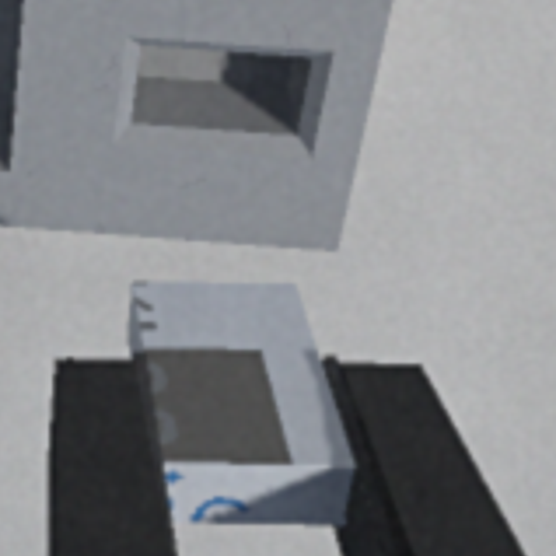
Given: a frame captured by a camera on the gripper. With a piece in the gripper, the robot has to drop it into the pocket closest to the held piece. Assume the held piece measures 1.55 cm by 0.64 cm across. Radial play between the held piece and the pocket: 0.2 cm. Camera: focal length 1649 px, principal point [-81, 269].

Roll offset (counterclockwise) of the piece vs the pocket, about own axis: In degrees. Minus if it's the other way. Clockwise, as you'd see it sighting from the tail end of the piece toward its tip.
2
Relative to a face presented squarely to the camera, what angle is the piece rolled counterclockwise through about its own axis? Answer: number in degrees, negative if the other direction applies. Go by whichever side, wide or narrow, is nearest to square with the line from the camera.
-17
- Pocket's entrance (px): [220, 98]
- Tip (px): [210, 309]
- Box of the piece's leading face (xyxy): [126, 280, 295, 338]
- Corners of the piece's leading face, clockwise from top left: [132, 280], [295, 283], [286, 338], [126, 335]
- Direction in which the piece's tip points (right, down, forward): [0.02, -0.54, 0.84]
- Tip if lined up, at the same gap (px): [247, 297]
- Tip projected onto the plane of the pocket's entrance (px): [190, 110]
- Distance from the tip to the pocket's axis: 0.004 m
